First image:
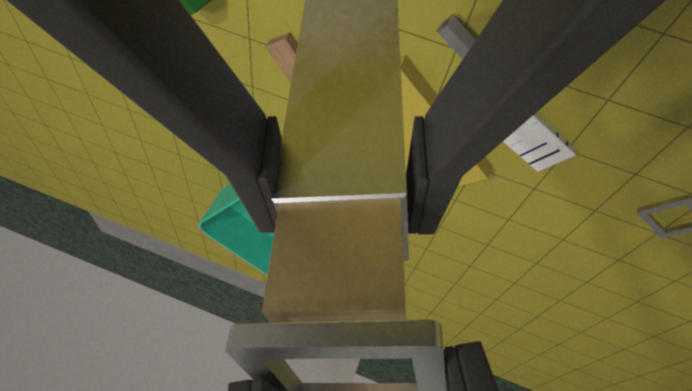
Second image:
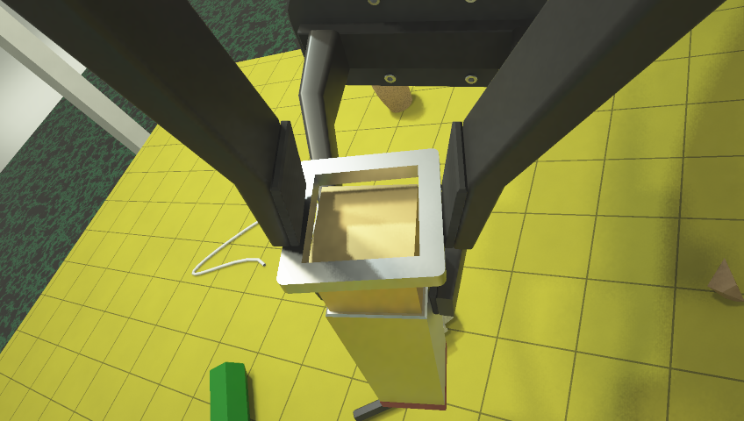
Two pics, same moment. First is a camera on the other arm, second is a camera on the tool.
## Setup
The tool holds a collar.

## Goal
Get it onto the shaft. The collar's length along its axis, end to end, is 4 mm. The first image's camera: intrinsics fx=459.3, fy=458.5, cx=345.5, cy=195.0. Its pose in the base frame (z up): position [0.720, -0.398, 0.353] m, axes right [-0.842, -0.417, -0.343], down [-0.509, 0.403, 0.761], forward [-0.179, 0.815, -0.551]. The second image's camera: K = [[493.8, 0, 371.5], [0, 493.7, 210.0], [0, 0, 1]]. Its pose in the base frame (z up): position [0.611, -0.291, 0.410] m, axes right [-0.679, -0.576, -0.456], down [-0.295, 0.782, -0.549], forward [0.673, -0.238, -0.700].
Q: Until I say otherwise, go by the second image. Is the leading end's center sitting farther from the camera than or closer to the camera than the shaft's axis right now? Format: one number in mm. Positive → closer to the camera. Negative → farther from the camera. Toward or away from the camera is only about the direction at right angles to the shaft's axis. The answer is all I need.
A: +2.0
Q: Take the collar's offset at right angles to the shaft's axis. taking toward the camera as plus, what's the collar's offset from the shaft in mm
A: +2.0 mm
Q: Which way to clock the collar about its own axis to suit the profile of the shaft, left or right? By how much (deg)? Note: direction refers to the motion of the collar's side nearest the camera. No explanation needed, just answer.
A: 3.6° left
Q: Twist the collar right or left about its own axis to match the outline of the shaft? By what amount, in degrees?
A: 3.6° left
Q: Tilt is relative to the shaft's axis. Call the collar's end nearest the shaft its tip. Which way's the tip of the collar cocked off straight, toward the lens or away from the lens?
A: Toward
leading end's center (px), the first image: (349, 360)
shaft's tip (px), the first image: (341, 335)
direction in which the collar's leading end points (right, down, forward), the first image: [0.07, -0.77, 0.64]
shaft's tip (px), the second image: (364, 226)
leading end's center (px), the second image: (366, 222)
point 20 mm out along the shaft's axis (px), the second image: (346, 175)
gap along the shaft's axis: 4.3 mm
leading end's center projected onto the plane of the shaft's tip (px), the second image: (369, 232)
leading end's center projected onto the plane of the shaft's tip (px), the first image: (350, 338)
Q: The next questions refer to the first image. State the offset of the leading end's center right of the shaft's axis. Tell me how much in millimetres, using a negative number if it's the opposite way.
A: +1.7
